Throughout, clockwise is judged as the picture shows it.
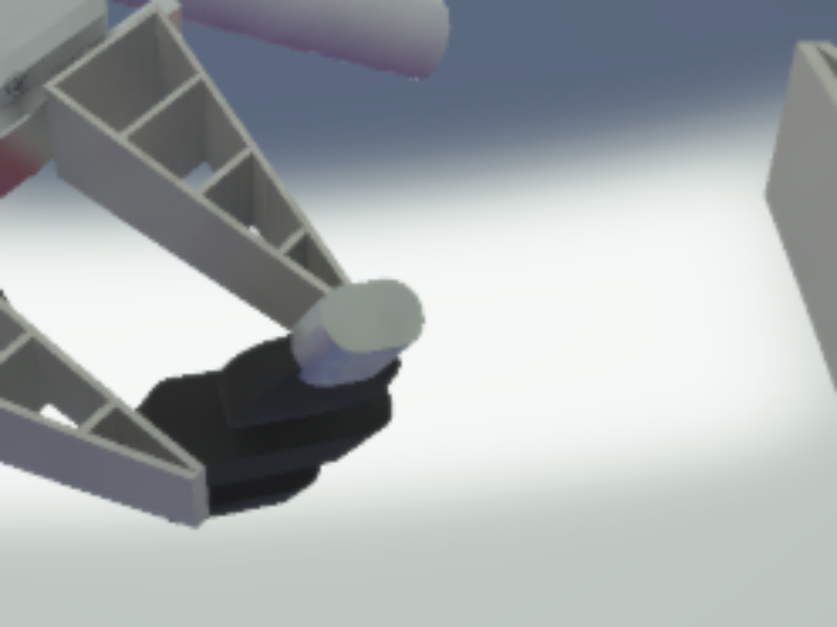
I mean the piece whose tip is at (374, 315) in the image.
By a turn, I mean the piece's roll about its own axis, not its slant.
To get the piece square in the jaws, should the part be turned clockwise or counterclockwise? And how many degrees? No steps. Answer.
counterclockwise, 32 degrees
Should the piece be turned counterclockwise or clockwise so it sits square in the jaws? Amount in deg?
counterclockwise, 32 degrees
